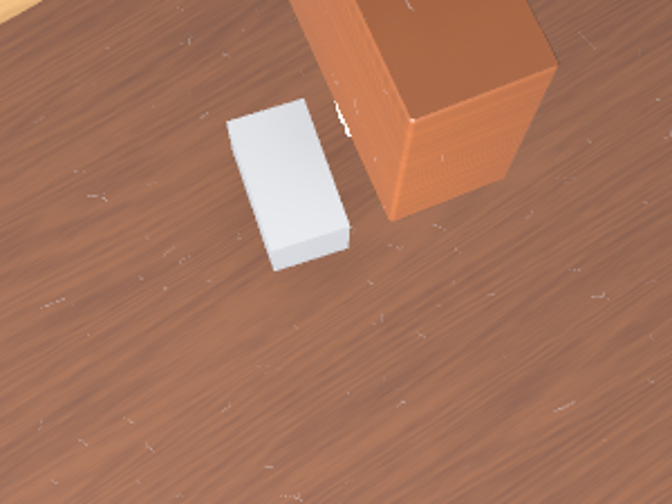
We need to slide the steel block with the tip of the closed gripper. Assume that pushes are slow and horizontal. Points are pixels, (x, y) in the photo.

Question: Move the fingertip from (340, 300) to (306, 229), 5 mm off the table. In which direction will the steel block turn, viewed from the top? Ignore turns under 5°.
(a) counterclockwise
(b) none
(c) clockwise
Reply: b
